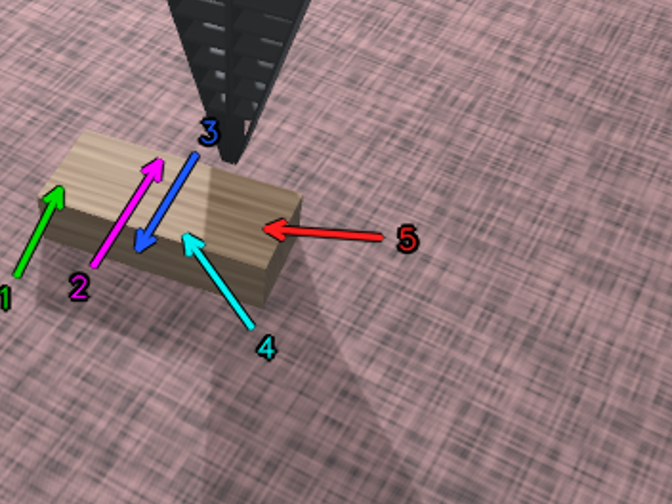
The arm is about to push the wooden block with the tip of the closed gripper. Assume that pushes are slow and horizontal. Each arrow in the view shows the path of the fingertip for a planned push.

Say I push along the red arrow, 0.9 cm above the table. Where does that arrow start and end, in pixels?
From (380, 237) to (267, 228)

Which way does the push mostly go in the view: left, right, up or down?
left

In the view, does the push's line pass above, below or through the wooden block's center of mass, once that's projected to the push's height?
Through it

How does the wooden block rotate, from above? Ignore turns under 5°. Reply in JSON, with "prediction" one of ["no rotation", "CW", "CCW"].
{"prediction": "no rotation"}
